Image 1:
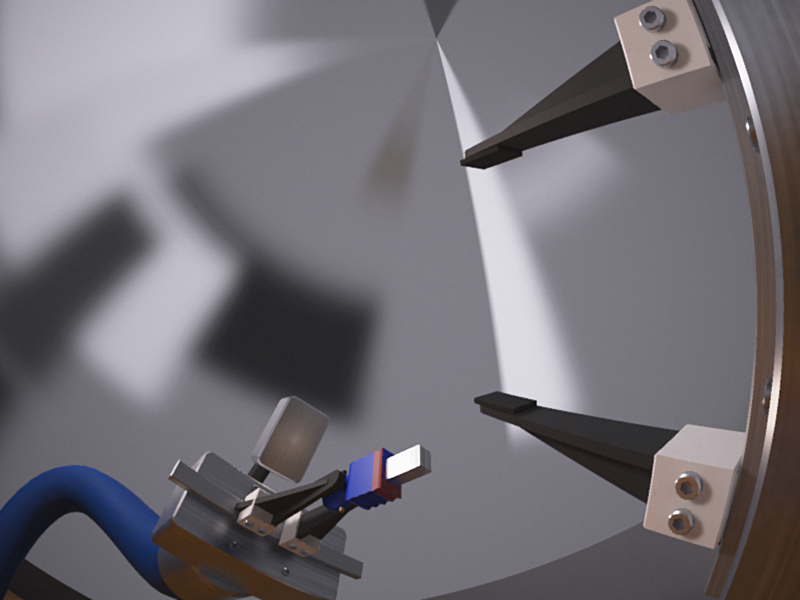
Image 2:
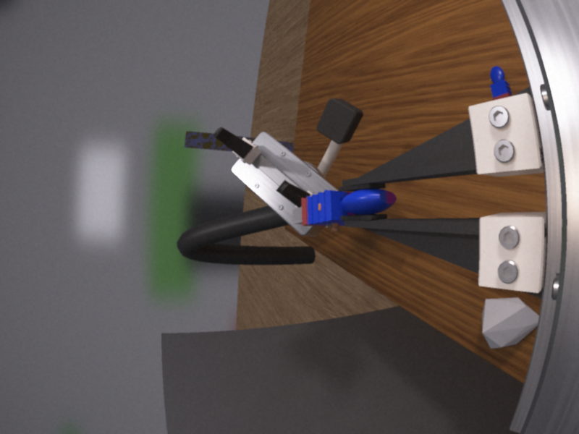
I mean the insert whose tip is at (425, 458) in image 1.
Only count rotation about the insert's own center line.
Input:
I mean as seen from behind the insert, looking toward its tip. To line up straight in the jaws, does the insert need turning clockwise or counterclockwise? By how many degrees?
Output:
counterclockwise, 6°

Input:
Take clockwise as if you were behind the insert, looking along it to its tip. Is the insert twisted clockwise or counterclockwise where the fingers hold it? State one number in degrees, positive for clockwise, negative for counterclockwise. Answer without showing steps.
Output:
6
